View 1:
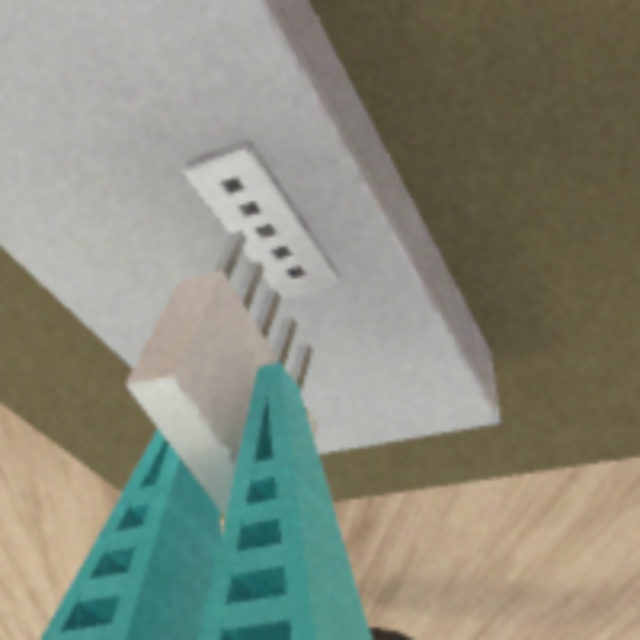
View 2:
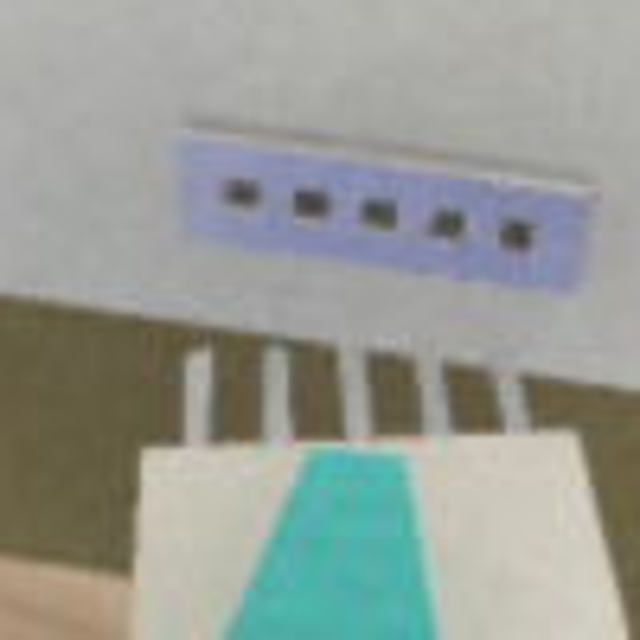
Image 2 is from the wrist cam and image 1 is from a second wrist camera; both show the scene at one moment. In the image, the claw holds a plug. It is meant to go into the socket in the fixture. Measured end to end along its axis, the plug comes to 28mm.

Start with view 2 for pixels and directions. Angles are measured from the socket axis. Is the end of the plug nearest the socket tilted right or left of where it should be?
left
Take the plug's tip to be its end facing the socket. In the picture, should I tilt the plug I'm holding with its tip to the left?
No
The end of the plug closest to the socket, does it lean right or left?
It leans left.
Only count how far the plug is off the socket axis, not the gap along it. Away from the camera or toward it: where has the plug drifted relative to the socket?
Away from it
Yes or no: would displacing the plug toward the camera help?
Yes
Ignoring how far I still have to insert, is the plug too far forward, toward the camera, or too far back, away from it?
It's too far back.
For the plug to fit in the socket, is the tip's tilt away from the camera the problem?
Yes
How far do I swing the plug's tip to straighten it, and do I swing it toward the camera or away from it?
6°, toward the camera
